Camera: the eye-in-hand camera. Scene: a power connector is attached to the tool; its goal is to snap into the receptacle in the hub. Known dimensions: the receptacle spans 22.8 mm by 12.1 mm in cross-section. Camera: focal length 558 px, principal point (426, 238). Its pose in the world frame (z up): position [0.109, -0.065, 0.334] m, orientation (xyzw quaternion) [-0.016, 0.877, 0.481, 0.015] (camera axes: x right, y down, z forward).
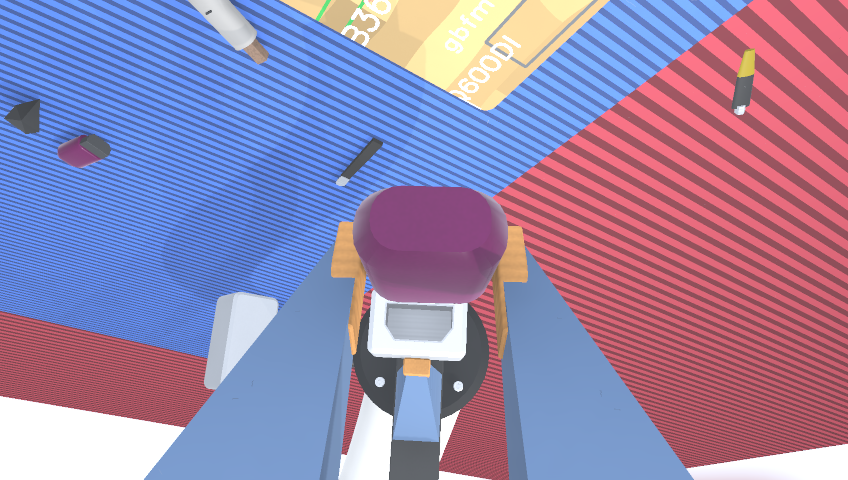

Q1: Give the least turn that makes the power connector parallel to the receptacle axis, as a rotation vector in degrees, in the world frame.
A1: [0, 0, 0]
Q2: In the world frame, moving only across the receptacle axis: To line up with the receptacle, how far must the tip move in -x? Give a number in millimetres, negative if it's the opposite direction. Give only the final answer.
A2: -3.1
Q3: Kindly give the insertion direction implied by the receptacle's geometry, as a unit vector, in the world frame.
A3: [0.00, 0.96, -0.27]
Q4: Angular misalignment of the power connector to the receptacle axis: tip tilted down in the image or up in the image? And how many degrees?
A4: 0°
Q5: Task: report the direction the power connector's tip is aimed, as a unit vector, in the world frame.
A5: [0.00, 0.96, -0.27]
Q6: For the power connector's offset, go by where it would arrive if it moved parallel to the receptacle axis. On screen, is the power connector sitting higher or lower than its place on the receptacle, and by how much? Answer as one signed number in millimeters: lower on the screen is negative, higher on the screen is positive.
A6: +1.2 mm
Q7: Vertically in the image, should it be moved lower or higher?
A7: Lower
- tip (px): (429, 279)
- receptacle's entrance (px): (418, 322)
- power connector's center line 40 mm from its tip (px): (430, 227)
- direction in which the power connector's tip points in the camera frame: [0.00, 0.29, 0.96]
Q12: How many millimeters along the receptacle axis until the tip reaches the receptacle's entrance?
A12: Can't tell exactly from nearly end-on: roughly 49 to 69 mm. A look from the side would help.
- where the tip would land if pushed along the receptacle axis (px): (428, 318)
